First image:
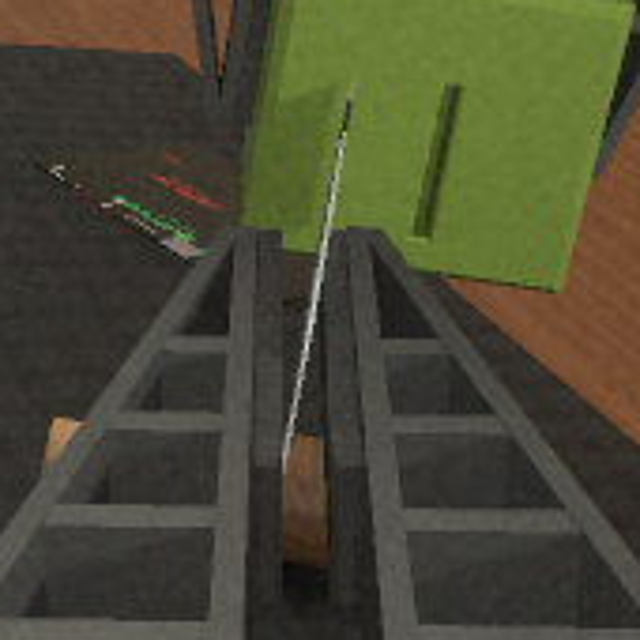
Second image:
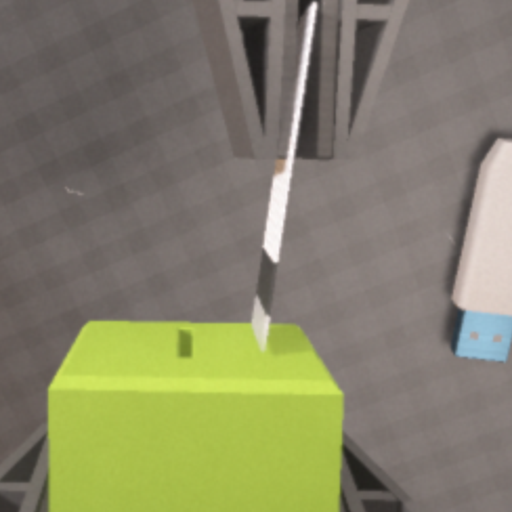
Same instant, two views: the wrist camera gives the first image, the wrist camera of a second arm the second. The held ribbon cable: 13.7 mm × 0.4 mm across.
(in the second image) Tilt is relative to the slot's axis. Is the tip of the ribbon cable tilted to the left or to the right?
The tip is tilted to the left.

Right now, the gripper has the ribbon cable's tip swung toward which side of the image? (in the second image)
Left

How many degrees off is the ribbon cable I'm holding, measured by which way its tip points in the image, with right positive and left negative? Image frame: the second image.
-7°

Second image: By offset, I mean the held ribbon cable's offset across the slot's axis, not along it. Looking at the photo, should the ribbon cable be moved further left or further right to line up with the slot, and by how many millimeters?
Further left, 8.6 mm

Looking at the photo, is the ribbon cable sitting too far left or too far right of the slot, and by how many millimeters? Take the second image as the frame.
Too far right, 8.6 mm
